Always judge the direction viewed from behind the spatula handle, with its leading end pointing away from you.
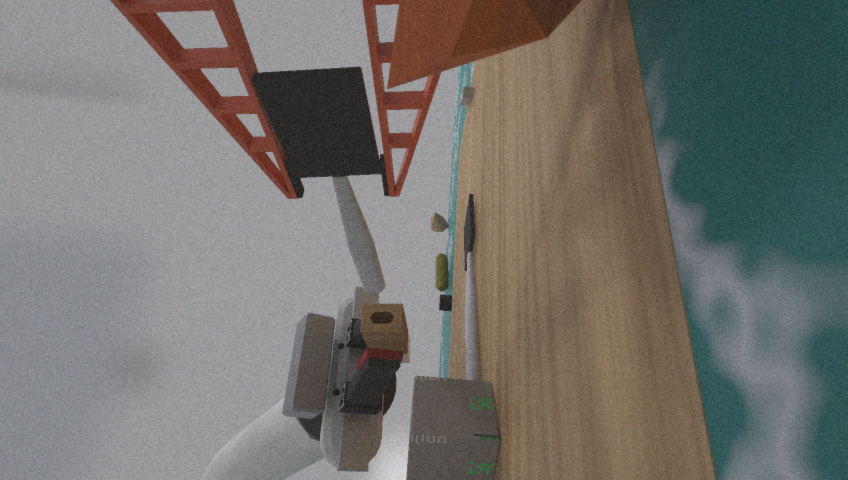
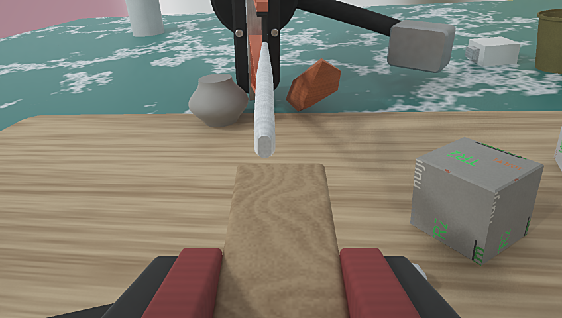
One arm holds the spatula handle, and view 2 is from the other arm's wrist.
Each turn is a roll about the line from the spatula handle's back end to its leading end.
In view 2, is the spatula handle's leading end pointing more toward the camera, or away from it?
Toward
